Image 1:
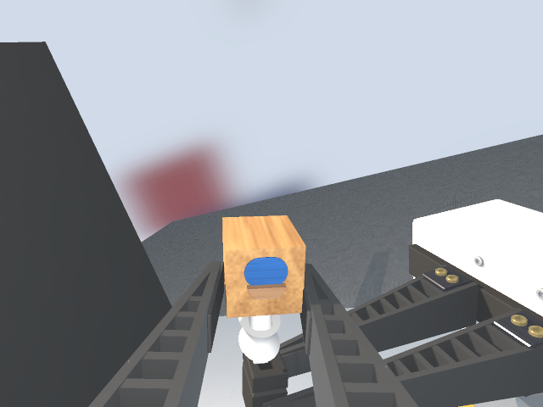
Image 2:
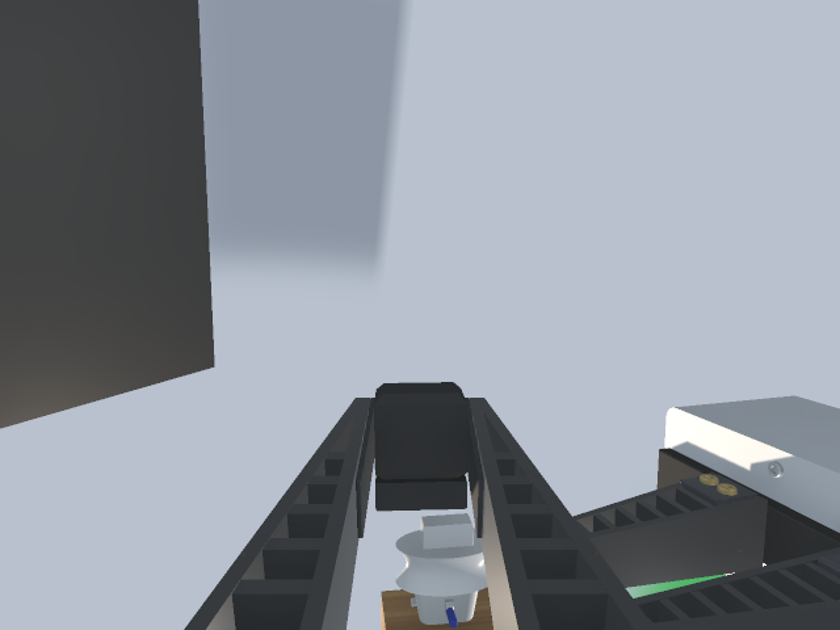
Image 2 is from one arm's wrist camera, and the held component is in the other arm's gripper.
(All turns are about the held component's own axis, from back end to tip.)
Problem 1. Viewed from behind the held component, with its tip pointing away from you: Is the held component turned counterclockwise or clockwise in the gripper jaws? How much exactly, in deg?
8° counterclockwise
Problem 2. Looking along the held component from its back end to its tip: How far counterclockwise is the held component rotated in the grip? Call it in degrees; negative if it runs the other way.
8
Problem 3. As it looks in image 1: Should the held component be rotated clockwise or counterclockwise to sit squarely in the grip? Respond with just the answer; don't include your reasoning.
clockwise
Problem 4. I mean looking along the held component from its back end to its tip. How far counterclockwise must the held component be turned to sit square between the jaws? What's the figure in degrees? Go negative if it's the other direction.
-8
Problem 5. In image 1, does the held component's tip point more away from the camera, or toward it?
away
